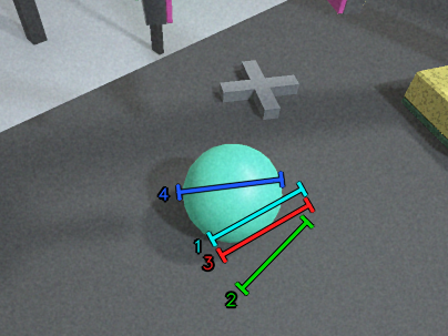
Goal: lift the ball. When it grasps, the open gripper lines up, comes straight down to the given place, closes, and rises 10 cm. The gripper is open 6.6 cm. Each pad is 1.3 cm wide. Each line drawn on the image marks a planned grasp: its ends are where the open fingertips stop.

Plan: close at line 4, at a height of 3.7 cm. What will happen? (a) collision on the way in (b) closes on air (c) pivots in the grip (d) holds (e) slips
d
